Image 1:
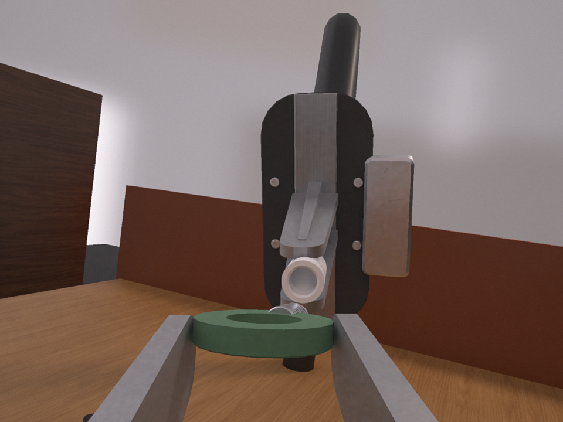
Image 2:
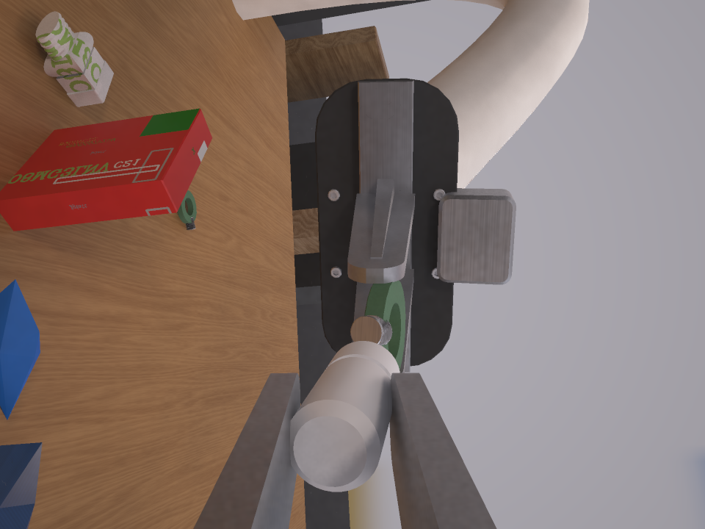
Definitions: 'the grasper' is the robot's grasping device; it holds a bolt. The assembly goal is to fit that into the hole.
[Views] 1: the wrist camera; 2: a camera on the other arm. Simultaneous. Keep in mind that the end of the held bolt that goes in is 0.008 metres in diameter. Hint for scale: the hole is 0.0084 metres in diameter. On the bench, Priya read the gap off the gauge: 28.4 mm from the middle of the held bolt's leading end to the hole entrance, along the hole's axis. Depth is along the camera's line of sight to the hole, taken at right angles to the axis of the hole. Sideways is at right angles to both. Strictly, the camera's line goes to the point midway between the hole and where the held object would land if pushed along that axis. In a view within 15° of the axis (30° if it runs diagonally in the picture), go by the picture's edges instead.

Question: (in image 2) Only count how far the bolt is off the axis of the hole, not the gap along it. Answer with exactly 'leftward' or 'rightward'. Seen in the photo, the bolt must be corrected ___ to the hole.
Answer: rightward

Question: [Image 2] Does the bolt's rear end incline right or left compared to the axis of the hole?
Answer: Right

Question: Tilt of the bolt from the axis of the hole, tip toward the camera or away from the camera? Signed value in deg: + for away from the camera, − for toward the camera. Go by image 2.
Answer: -9

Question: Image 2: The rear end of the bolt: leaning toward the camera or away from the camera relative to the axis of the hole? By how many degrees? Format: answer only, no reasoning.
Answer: 9° away

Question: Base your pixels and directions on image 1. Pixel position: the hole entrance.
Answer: (302, 281)

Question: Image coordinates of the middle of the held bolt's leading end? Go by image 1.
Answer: (294, 319)

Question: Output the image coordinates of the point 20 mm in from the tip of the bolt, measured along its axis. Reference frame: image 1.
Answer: (261, 331)

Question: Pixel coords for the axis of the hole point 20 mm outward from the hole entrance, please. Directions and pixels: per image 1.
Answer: (296, 295)

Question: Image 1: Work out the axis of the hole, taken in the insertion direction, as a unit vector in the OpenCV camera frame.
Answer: [0.12, -0.02, 0.99]

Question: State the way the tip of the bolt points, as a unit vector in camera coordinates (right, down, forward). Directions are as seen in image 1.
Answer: [0.34, 0.11, 0.93]

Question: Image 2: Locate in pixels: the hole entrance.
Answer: (364, 375)

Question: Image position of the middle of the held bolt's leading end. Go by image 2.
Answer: (366, 332)

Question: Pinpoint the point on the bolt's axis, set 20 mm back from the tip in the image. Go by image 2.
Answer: (386, 331)

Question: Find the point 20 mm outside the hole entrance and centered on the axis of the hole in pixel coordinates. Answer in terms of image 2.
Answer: (378, 344)

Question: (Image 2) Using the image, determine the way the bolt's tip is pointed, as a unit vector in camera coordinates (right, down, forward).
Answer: [-0.29, -0.09, -0.95]

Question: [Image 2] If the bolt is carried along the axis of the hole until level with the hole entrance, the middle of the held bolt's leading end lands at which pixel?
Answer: (342, 373)

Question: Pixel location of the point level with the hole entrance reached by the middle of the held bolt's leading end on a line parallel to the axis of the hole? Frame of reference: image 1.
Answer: (303, 295)

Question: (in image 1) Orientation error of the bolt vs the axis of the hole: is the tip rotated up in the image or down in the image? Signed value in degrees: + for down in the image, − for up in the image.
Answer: 7

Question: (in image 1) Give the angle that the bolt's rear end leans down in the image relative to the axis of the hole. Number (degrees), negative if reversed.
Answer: -7

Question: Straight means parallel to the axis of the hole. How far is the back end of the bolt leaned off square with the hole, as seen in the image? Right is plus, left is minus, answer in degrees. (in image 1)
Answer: -13°
